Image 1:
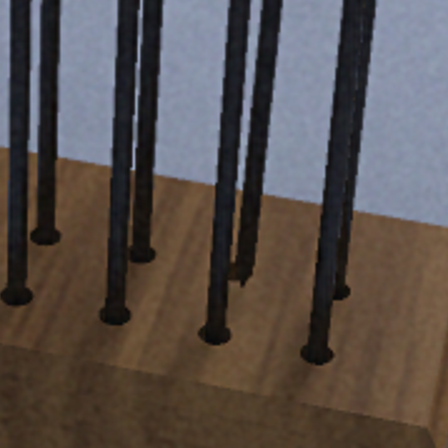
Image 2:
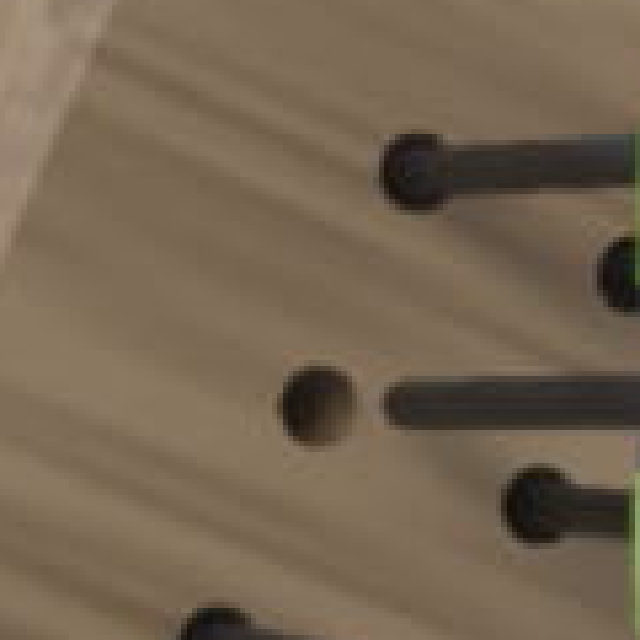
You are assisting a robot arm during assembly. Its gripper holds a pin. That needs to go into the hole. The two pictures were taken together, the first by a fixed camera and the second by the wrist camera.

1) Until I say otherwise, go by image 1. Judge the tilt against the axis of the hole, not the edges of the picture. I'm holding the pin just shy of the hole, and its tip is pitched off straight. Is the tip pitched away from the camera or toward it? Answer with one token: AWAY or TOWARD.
TOWARD

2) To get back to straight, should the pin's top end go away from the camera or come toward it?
Toward

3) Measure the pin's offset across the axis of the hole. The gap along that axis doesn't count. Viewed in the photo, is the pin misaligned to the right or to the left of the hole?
Right

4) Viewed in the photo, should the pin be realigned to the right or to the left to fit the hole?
Left

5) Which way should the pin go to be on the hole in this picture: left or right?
left

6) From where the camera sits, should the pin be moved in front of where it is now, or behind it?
behind
